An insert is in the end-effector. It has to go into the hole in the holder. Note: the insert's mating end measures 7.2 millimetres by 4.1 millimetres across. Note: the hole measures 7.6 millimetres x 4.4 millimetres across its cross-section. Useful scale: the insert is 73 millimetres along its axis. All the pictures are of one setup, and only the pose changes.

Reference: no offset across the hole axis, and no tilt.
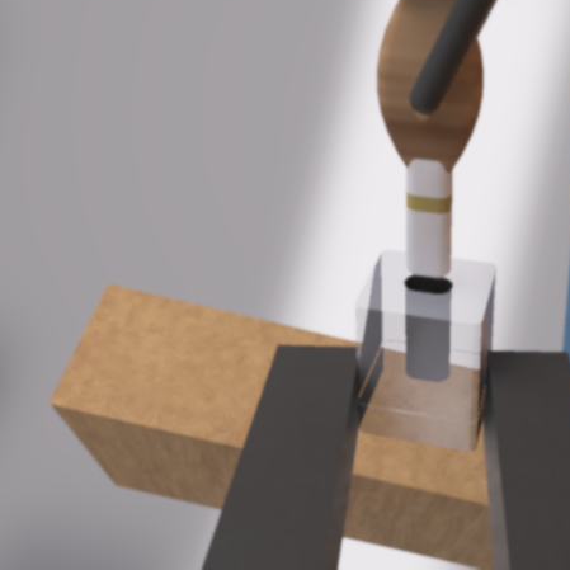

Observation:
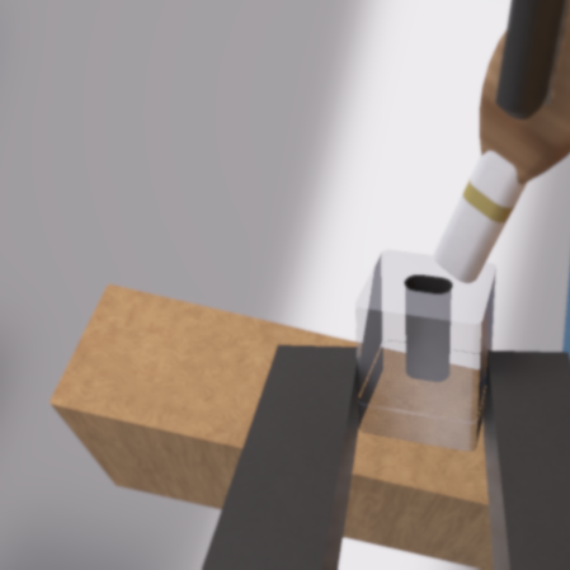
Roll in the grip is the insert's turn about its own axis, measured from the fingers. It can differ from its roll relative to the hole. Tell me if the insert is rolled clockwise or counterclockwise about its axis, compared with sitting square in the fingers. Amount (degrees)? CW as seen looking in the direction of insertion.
clockwise, 4°
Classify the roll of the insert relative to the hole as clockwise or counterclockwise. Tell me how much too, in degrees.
clockwise, 23°
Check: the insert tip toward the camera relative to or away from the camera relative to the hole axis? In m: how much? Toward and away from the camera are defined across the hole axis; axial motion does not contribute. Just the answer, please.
toward, 0.0113 m
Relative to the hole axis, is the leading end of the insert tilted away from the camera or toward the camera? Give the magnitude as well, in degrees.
away, 7°

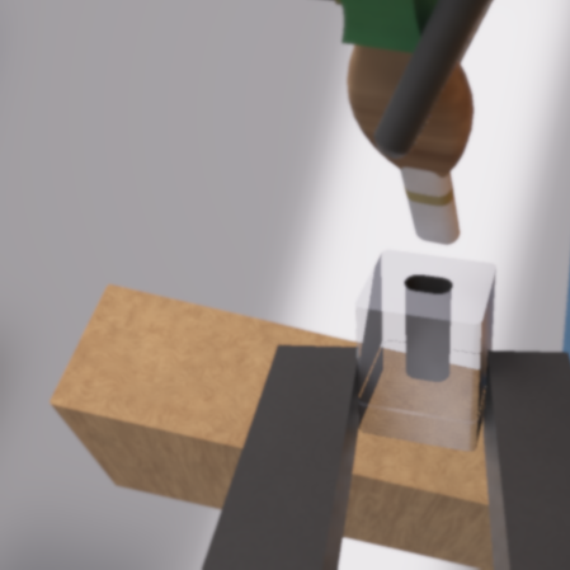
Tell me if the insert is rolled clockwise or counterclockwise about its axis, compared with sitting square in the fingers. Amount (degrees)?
clockwise, 5°
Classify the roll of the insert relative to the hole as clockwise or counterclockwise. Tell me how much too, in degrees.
clockwise, 5°
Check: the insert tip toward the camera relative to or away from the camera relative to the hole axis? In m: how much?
toward, 0.0003 m
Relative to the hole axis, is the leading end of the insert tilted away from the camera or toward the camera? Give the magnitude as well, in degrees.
away, 29°

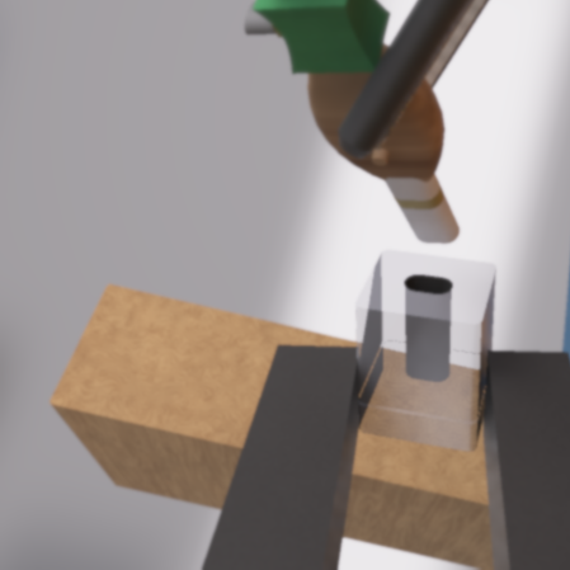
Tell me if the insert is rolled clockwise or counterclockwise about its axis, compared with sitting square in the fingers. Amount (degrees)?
clockwise, 5°
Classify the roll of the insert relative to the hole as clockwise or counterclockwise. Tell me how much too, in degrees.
0°
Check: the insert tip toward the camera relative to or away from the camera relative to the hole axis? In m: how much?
toward, 0.0002 m
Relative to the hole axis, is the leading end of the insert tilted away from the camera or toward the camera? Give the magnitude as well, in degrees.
away, 32°

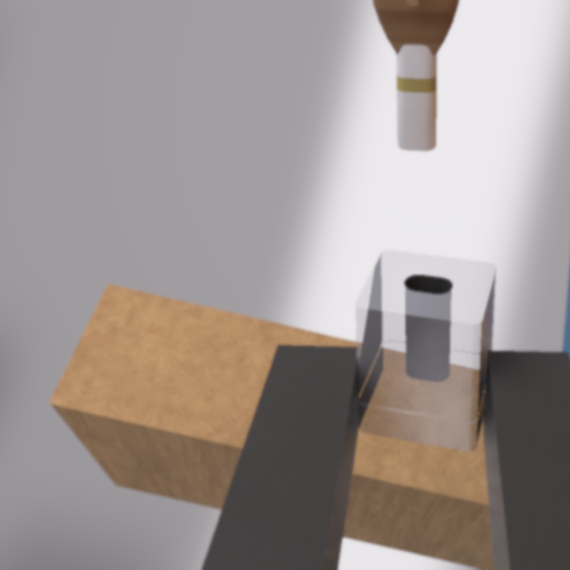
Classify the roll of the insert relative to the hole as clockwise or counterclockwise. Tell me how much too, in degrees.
counterclockwise, 7°
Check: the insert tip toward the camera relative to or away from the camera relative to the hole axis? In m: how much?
away, 0.0242 m
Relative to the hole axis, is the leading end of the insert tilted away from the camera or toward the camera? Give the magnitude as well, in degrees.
away, 1°

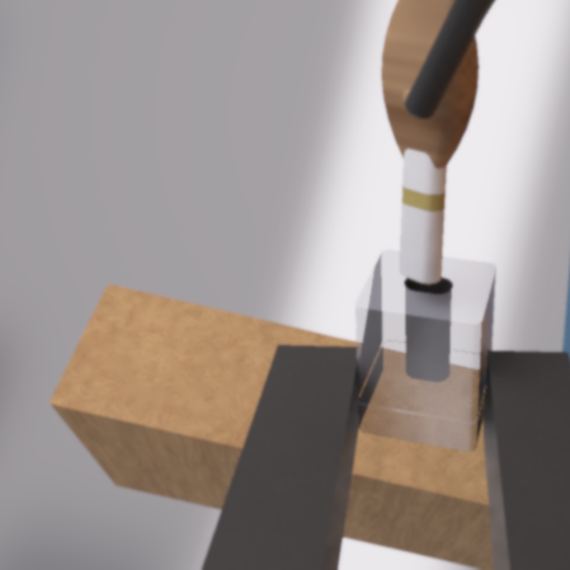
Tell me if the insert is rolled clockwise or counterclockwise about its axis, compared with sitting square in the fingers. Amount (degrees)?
clockwise, 25°
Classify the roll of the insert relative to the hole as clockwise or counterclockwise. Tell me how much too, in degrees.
clockwise, 26°
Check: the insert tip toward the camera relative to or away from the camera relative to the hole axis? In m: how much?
toward, 0.0036 m
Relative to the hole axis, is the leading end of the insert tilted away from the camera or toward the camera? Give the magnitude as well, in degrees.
toward, 10°

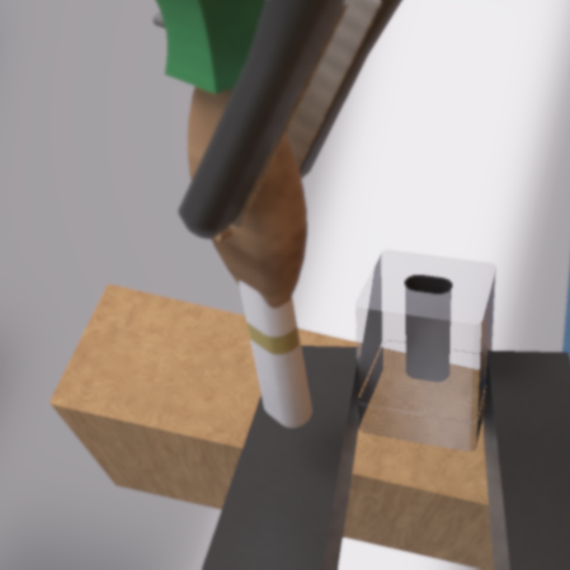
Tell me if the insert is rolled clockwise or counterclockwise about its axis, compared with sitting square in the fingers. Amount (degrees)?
clockwise, 31°
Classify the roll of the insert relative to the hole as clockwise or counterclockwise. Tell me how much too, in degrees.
clockwise, 30°
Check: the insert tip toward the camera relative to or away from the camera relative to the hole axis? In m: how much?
toward, 0.0259 m
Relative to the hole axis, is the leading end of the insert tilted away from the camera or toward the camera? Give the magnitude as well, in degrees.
0°

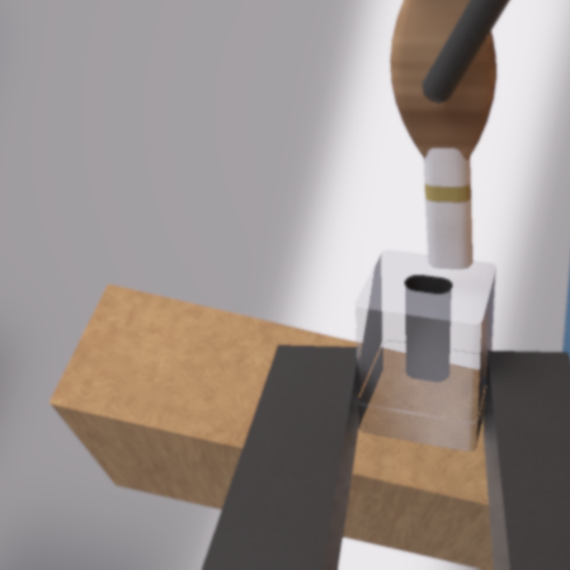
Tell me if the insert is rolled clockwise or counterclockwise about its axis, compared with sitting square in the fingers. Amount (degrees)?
counterclockwise, 6°
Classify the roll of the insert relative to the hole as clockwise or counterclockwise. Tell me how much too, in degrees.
counterclockwise, 3°
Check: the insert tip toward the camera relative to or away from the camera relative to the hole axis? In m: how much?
toward, 0.0007 m
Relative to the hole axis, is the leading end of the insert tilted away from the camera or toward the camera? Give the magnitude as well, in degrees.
toward, 3°
